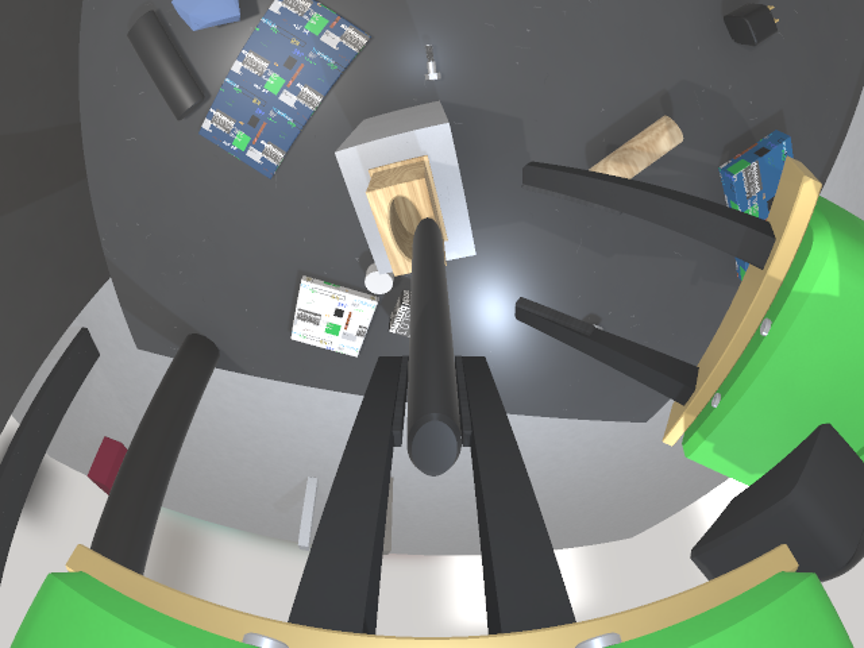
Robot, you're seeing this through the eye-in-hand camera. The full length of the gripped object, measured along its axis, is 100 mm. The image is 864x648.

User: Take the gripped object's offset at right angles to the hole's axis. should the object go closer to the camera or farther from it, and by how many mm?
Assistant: closer to the camera, 8.5 mm
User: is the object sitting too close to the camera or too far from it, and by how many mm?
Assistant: too far from the camera, 8.5 mm
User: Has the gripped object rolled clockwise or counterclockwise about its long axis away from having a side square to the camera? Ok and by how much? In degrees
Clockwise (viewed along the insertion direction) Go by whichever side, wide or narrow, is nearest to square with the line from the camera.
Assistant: 1° clockwise
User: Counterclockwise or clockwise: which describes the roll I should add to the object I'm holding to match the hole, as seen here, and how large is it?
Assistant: Counterclockwise, 13°.
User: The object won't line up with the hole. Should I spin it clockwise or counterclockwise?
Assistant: Spin it 13° counterclockwise.
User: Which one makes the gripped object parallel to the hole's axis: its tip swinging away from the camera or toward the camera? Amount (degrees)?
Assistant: 0°
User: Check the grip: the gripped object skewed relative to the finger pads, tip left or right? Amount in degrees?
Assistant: 1° left
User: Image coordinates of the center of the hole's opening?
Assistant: (408, 230)
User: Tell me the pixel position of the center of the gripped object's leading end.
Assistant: (427, 248)
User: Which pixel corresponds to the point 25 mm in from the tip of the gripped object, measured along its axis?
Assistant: (428, 280)
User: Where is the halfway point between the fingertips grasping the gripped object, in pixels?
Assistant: (431, 361)
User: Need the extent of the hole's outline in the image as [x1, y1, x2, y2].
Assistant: [389, 197, 426, 261]
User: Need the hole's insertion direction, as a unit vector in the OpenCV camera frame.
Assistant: [-0.02, -0.67, 0.75]
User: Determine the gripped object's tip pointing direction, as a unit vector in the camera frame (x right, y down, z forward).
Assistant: [-0.02, -0.67, 0.75]
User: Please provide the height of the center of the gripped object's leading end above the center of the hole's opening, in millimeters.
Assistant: 1.2
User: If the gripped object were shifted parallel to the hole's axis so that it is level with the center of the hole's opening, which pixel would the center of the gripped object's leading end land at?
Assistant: (427, 247)
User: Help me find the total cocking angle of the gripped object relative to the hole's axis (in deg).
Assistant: 0
